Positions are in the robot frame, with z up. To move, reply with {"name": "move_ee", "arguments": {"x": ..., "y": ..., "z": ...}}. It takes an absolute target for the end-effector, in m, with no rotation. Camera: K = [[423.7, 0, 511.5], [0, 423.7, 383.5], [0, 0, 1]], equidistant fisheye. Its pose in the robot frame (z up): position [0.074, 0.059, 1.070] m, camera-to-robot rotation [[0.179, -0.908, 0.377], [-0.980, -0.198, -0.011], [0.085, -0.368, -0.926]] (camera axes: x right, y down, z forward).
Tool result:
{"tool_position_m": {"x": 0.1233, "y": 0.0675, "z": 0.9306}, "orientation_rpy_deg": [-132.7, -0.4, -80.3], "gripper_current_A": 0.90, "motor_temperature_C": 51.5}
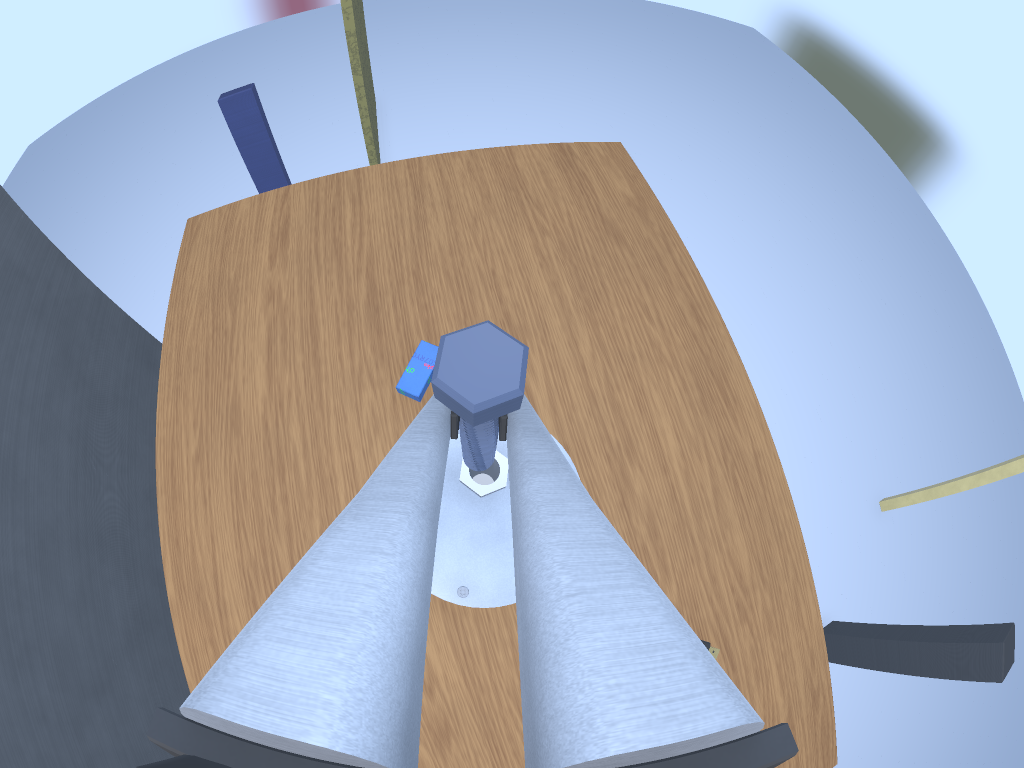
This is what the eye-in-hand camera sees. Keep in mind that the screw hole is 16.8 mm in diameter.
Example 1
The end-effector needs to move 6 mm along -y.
{"name": "move_ee", "arguments": {"x": 0.1233, "y": 0.0615, "z": 0.9306}}
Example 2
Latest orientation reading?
[-132.7, -0.4, -80.3]
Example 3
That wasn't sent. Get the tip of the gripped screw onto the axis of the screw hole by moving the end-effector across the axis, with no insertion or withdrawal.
{"name": "move_ee", "arguments": {"x": 0.1211, "y": 0.0636, "z": 0.9306}}
